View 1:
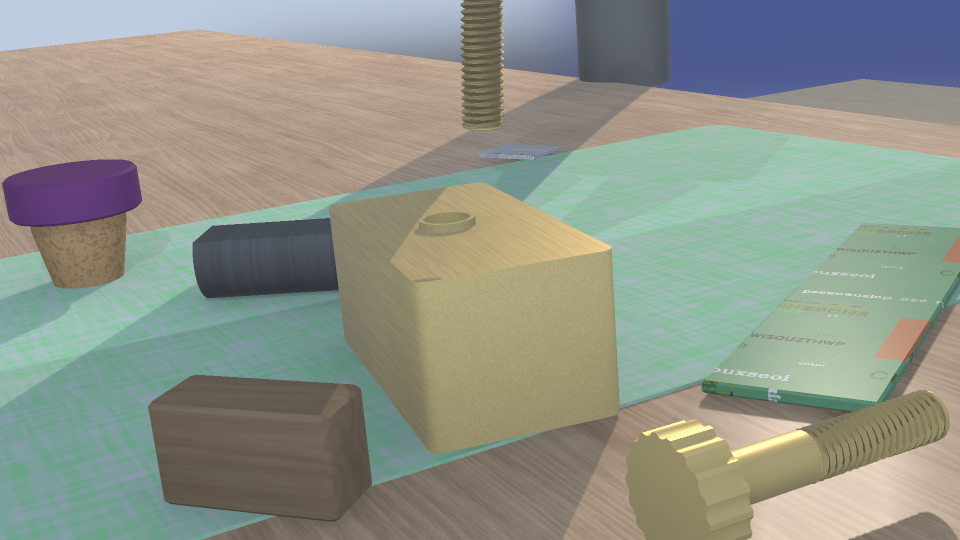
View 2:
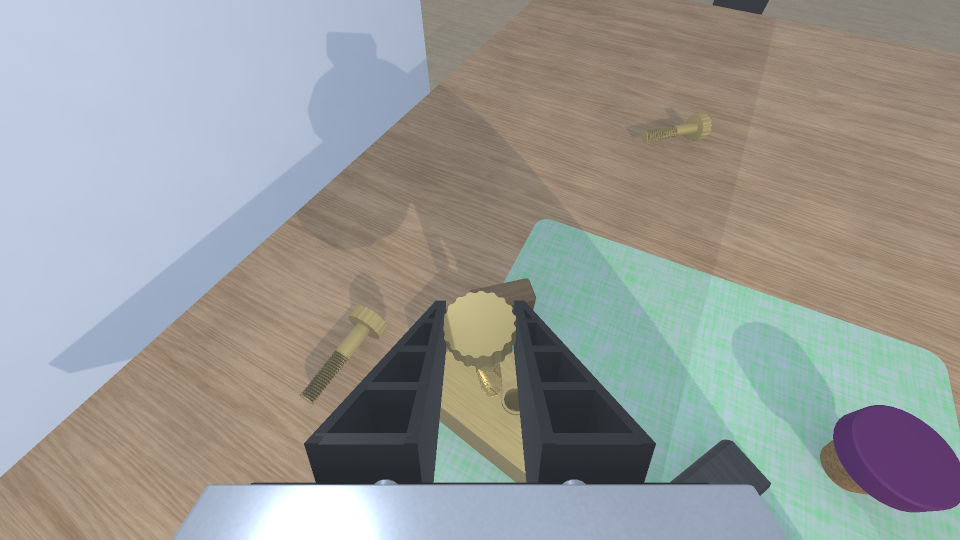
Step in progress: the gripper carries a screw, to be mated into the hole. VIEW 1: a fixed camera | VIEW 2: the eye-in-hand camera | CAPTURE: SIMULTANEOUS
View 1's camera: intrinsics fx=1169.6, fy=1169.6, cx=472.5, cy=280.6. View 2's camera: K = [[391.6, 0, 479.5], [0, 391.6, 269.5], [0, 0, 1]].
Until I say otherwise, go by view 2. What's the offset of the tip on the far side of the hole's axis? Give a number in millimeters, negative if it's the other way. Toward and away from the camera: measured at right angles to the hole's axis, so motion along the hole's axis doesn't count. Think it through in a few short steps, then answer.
View 2: tip at [491, 386], hole at [515, 399]
View 1: tip at [482, 126], hole at [446, 217]
Let g be the gap along the axis, d the offset away from view 2's camera, and s the offset to the right in view 2
s ≈ -11.8 mm
In view 2 it looks 2.7 mm out along the axis: 0.3 g + 0.95 d + 0.09 s = 2.7
In view 1 it looks 20.1 mm out along the axis: 0.97 g - 0.15 d + 0.17 s = 20.1
Solving: g = 22.3 mm, d = -3.1 mm
Final answer: -3.1
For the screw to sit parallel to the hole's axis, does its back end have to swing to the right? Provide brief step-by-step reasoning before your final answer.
Tip at [491, 386]
50 mm back along its center line: [481, 336]
If it were straight, that would be at [495, 336]
The difference has a component of 14.0 px to the left
At about 2.95 px/mm, that's 14.0 / 2.95 = 4.7 mm
Its back end leans asin(4.7 / 50) = 5° that way, so its tip points to the right
Final answer: Yes
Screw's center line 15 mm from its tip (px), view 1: [482, 61]
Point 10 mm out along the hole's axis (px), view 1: [443, 177]
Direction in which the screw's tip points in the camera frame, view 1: [0.01, 0.94, 0.34]
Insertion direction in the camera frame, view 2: [0.00, 0.58, 0.82]
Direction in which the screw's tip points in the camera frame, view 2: [0.10, 0.58, 0.81]
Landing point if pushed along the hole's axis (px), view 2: [490, 401]
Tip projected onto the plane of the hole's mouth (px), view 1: [490, 220]
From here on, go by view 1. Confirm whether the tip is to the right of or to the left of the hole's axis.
Right
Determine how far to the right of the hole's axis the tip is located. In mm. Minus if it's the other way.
10.3
